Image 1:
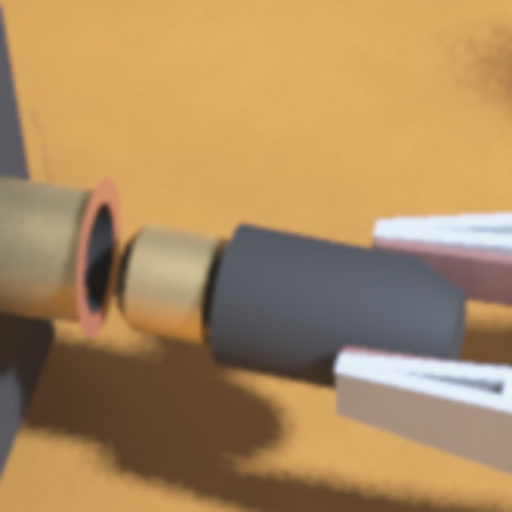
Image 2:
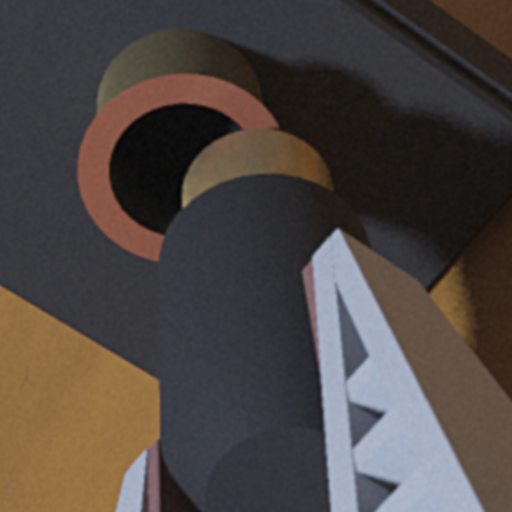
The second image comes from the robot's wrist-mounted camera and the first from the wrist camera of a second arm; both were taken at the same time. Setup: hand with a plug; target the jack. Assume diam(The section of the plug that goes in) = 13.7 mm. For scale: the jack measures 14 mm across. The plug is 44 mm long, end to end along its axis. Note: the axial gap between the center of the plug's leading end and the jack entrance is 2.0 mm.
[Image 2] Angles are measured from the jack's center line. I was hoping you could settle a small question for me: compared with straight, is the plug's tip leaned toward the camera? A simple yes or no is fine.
Yes
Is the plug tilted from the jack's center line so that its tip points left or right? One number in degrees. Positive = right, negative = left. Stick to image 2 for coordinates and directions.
1
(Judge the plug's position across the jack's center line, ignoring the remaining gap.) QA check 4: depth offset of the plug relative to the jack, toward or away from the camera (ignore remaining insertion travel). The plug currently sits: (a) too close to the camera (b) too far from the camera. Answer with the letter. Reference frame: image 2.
b
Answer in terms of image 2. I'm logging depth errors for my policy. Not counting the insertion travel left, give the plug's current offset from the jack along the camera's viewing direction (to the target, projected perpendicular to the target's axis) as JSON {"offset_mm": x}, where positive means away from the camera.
{"offset_mm": 1.1}
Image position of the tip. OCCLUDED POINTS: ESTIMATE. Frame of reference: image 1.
(126, 273)
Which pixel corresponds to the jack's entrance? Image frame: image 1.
(99, 258)
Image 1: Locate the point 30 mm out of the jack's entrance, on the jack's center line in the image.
(332, 291)
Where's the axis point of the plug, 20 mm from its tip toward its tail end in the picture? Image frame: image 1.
(276, 303)
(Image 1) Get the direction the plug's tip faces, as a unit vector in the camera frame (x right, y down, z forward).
[-0.97, -0.22, 0.13]
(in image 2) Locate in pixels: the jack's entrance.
(183, 171)
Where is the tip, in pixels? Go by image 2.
(256, 184)
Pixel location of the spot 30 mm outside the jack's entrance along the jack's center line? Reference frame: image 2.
(194, 342)
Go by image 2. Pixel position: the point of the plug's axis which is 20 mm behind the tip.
(269, 305)
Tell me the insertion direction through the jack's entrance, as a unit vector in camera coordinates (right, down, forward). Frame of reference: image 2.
[-0.04, -0.46, 0.89]
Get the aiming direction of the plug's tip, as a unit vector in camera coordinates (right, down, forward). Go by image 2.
[-0.03, -0.51, 0.86]
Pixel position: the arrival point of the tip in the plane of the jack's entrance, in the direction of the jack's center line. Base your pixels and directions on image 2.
(255, 174)
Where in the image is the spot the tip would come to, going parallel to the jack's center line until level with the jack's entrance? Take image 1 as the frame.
(111, 271)
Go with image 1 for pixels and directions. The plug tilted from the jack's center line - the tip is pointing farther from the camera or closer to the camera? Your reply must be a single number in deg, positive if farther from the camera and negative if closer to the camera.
1
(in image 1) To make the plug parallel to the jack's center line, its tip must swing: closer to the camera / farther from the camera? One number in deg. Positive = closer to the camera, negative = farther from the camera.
1
